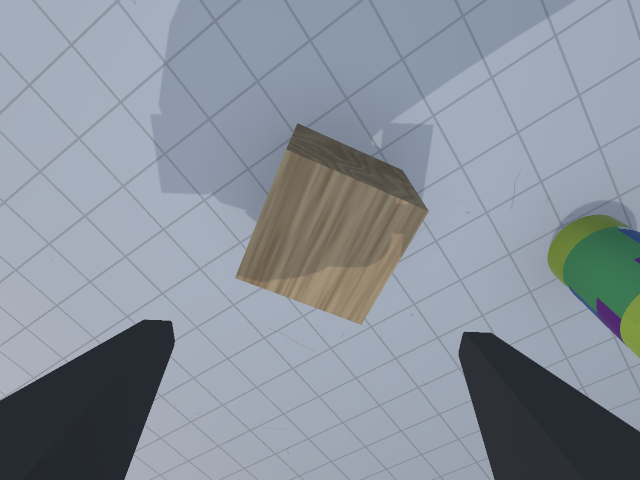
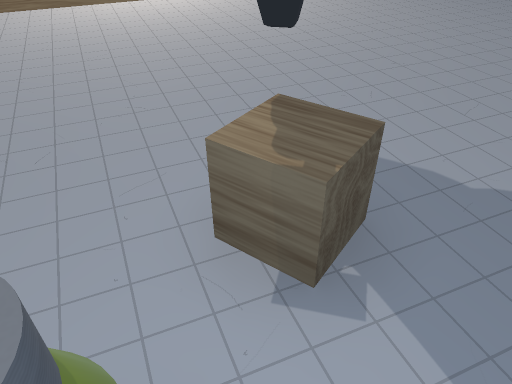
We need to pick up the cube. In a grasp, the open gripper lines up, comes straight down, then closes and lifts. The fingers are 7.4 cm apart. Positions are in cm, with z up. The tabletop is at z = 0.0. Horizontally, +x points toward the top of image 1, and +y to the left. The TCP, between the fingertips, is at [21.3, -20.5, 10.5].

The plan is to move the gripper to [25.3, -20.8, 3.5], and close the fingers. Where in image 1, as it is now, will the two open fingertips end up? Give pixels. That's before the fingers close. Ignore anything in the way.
[232, 125] and [431, 133]

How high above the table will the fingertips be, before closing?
3.5 cm

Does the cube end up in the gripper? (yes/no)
no

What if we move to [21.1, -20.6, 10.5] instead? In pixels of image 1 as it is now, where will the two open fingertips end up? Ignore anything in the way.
[180, 338] and [464, 349]

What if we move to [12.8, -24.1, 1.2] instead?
[320, 348] and [452, 353]

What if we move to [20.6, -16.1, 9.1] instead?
[47, 319] and [295, 329]

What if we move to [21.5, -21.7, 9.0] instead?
[234, 293] and [491, 302]
